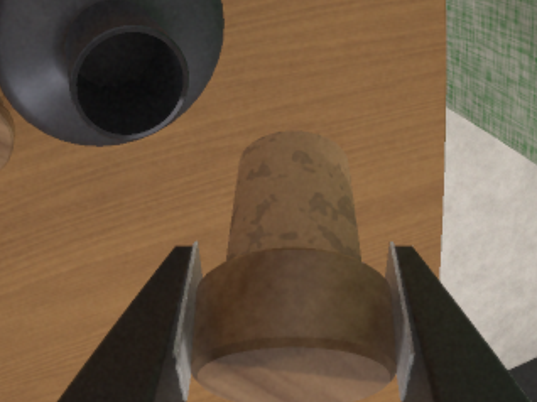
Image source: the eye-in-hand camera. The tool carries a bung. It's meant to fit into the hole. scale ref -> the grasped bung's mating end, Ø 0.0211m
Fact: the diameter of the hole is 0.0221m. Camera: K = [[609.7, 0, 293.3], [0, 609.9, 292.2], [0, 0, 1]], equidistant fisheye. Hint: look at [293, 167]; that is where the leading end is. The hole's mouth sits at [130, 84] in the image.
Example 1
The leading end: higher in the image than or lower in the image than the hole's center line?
Lower
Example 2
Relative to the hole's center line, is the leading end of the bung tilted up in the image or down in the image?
Up
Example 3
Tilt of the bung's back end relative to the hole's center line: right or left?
Left
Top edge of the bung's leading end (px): [293, 130]
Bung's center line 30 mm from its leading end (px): [293, 327]
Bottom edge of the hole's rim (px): [136, 134]
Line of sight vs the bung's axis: 52°
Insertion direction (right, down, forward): [-0.36, -0.57, 0.74]
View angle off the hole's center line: 17°
